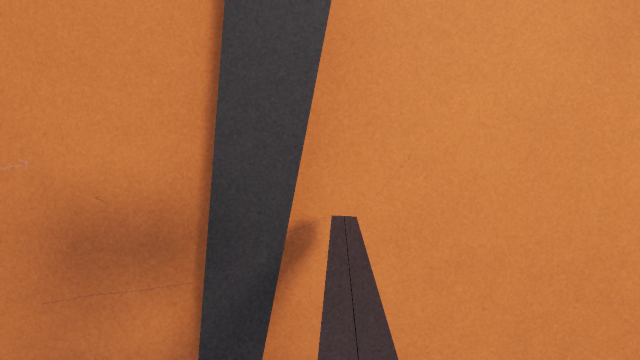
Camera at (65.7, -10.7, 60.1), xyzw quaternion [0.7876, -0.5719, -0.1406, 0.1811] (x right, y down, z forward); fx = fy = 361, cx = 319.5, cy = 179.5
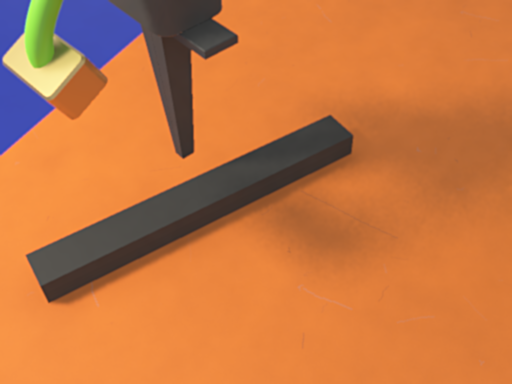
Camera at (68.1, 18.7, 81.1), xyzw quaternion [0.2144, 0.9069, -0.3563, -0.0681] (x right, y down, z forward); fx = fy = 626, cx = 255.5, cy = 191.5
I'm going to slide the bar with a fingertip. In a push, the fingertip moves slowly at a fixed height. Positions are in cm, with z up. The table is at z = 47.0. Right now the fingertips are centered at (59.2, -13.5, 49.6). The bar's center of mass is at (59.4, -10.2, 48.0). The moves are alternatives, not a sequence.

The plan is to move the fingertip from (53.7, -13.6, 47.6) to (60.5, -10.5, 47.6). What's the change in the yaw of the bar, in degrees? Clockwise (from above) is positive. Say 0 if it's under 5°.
0

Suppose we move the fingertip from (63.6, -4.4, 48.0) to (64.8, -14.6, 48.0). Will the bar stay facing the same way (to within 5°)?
No.

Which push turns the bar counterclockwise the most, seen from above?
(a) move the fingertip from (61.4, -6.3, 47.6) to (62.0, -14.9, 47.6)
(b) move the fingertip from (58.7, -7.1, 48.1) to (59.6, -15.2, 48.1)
(b)

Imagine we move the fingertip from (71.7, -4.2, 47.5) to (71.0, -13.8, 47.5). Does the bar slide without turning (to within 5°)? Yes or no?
No

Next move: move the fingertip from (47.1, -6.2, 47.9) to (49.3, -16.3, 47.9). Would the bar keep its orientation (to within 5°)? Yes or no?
No

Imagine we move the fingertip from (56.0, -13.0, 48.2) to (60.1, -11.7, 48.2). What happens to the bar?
It slides along with almost no turn.

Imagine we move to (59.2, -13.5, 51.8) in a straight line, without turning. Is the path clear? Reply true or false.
true
